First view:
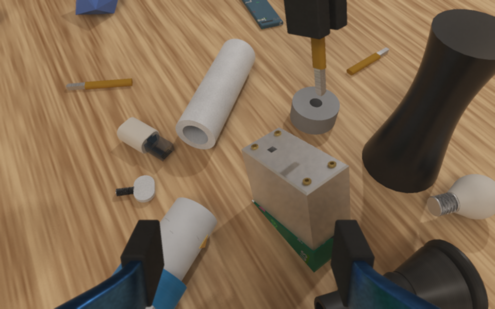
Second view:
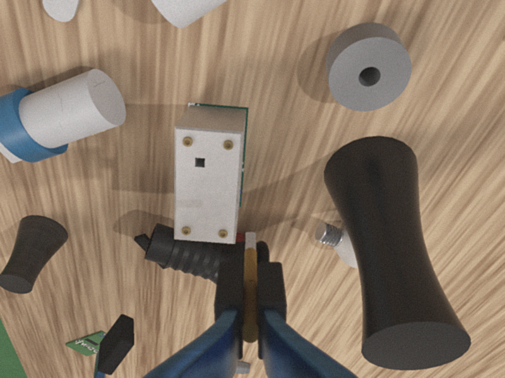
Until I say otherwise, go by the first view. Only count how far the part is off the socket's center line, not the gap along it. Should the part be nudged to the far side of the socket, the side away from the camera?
No

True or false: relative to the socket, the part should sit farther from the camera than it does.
False

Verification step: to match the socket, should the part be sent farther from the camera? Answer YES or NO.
NO

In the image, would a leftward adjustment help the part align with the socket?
Yes

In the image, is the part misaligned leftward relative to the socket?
No

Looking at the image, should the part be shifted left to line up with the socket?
Yes
